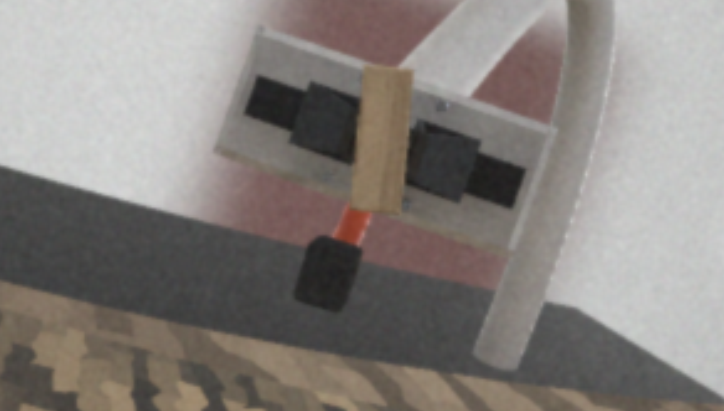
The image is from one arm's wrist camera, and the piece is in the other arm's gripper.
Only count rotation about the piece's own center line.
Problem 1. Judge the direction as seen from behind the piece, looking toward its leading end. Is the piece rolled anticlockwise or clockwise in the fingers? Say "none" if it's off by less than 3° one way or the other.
Clockwise
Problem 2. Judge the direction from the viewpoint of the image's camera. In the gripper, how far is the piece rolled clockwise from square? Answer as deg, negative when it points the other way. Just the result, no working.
-14
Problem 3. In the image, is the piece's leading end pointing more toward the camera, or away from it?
Toward
